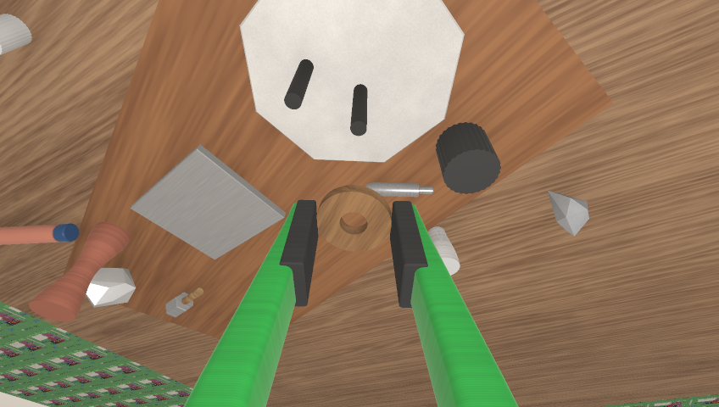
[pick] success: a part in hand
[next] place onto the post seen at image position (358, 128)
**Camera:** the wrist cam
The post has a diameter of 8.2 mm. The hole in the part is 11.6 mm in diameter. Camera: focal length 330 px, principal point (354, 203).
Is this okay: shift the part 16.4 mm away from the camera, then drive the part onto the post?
No. That move goes the wrong way. Tilt the part's back end 4° right and 8° away from the camera, pivoting on its leading end. Shift the part 16.4 mm towards the camera. Then guide it straight on.
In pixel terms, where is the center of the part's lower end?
(354, 215)
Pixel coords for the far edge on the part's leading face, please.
(353, 243)
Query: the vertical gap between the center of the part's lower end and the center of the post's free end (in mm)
44.4 mm
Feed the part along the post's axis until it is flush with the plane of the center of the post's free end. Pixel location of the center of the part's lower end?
(357, 156)
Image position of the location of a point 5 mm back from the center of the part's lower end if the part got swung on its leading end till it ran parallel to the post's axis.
(354, 224)
